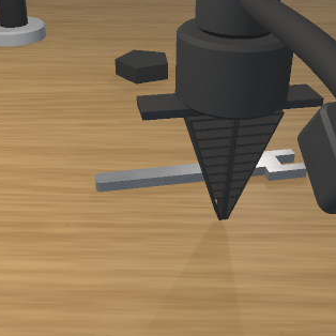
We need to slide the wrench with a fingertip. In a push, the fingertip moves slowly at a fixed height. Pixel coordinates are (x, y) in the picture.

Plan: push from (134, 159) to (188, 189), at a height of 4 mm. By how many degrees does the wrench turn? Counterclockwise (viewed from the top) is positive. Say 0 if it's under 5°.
25
